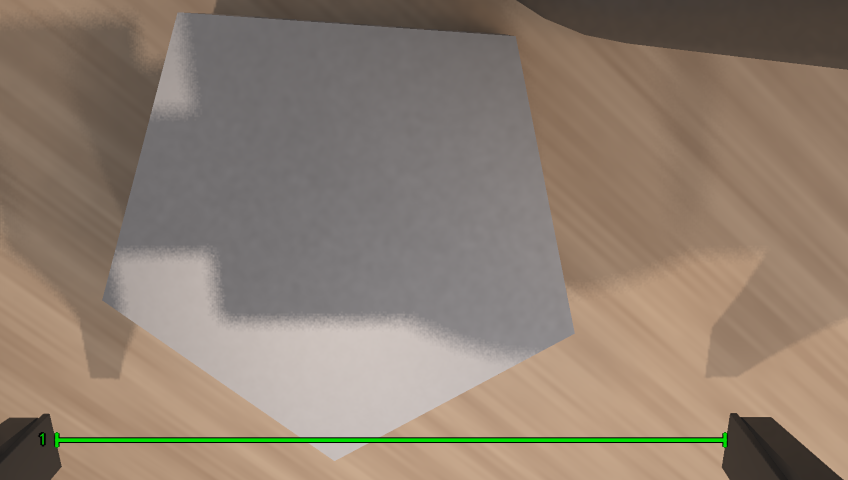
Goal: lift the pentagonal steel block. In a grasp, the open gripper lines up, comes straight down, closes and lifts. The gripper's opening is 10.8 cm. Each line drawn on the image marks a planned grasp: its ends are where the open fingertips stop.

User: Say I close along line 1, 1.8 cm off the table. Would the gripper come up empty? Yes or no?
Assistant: Yes
